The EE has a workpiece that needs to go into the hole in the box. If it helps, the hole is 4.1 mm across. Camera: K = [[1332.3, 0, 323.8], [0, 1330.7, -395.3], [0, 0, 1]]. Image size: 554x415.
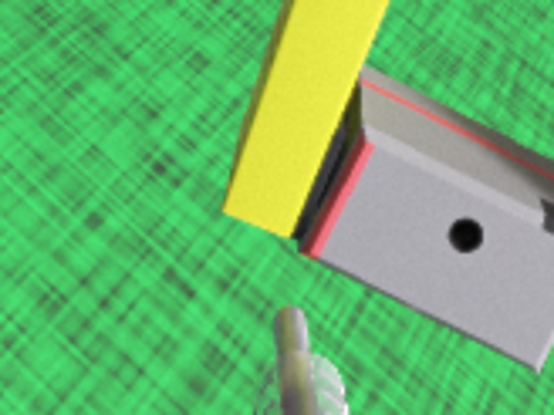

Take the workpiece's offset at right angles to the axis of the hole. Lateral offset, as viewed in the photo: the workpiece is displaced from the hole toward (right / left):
Left

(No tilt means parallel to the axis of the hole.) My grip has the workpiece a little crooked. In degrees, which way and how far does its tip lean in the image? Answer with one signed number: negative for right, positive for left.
5.9°

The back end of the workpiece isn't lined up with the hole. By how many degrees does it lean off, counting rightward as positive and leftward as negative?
+5.9°

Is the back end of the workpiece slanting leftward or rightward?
It slants rightward.

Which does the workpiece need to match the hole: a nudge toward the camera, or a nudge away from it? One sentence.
It needs a nudge toward the camera.

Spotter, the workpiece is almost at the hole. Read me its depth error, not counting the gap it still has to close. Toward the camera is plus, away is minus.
-3.8 mm

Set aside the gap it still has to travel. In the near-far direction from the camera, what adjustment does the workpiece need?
Move it nearer the camera.
